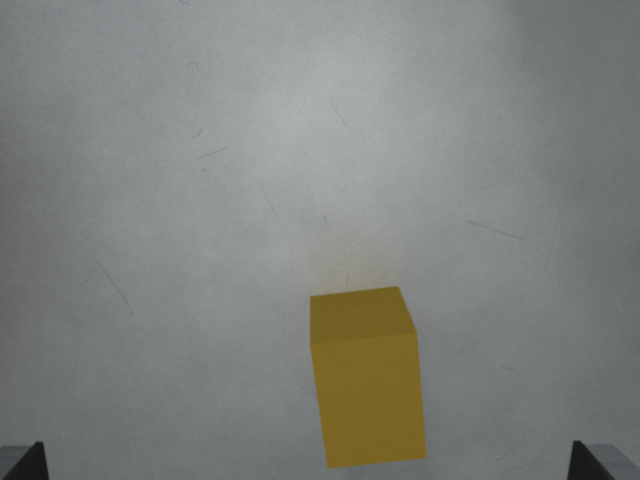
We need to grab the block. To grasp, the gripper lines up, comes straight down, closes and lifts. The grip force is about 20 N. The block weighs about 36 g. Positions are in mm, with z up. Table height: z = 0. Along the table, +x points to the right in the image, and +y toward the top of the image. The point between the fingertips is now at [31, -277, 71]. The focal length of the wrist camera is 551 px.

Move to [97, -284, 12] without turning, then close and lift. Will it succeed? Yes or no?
No
